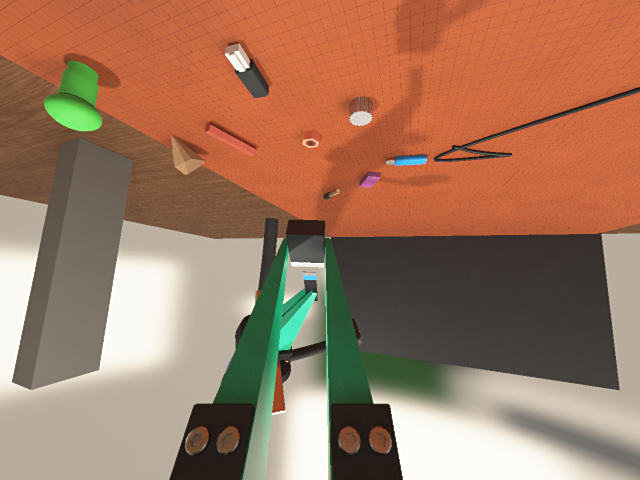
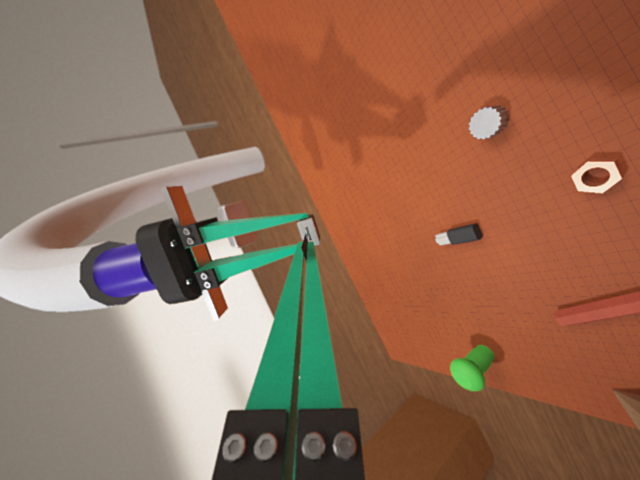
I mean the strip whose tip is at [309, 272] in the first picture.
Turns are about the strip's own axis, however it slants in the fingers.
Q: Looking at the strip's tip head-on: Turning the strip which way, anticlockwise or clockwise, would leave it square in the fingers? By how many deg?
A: 16° anticlockwise
